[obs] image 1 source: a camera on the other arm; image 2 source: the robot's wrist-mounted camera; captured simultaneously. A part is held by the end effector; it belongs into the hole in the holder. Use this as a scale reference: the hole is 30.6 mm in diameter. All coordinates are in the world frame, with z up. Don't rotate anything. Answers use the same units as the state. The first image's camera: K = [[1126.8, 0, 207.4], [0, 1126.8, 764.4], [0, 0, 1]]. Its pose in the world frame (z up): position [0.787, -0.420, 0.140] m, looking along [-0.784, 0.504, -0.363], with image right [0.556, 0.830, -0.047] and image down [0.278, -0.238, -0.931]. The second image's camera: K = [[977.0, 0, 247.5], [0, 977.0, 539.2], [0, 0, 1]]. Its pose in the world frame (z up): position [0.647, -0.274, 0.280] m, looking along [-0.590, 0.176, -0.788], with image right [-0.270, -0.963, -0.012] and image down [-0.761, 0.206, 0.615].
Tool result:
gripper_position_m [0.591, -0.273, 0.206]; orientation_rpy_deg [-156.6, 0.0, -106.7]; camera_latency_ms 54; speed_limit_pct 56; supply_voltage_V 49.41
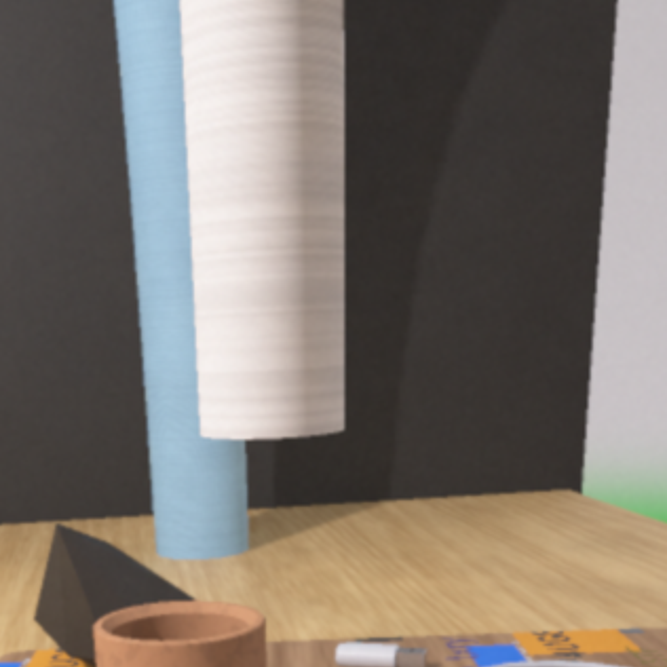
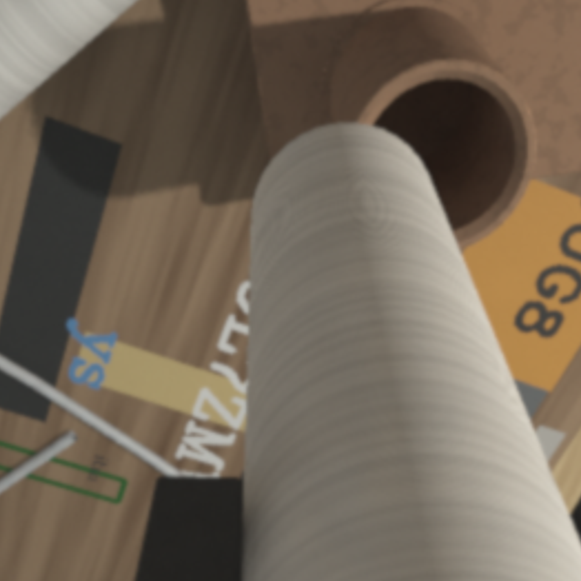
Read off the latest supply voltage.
49.41 V
